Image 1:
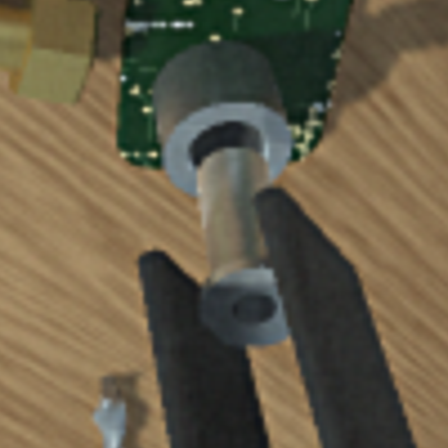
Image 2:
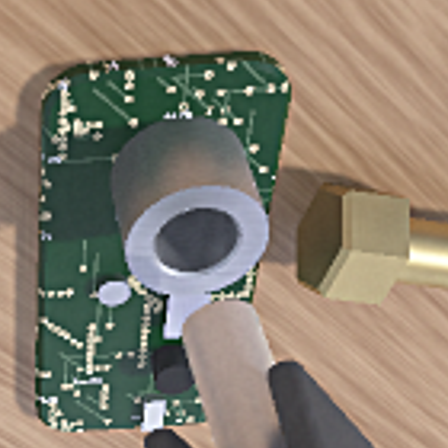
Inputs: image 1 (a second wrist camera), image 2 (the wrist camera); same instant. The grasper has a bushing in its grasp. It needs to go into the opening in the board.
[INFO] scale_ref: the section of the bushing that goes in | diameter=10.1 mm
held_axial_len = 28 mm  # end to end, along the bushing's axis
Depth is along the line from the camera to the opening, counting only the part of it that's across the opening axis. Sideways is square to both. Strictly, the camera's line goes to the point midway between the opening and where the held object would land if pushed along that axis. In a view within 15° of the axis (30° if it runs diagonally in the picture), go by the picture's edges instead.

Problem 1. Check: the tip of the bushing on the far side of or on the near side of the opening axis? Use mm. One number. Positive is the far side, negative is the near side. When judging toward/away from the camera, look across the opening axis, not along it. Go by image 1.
-5
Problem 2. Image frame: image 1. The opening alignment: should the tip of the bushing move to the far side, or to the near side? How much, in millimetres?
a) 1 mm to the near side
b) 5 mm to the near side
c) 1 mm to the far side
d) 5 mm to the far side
d
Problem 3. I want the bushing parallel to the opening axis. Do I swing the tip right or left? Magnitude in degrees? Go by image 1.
2° left
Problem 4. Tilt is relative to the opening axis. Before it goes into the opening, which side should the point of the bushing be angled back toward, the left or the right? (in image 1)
It should be angled back toward the left.
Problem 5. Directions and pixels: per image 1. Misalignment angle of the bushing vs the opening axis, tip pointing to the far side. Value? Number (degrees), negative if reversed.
5
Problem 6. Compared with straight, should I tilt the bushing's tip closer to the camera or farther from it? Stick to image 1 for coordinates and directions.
Closer to the camera.
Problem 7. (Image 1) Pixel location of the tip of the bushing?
(233,176)
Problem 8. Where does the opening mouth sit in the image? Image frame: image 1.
(227,152)
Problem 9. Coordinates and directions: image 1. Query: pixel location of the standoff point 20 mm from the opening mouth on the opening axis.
(249,244)
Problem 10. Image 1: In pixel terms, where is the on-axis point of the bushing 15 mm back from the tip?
(244,243)
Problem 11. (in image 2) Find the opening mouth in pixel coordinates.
(196,243)
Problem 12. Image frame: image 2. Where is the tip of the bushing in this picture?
(218,325)
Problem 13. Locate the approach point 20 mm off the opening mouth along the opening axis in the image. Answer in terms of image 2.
(225,347)
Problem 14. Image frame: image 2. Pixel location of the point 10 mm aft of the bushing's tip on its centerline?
(238,383)
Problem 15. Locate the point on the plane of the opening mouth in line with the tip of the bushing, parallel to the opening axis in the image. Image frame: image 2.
(203,270)
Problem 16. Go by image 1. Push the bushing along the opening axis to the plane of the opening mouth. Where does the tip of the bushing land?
(221,127)
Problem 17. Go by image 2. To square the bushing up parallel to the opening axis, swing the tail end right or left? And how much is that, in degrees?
2° left
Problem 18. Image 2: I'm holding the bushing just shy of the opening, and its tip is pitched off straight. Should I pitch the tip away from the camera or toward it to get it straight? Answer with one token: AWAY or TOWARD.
AWAY
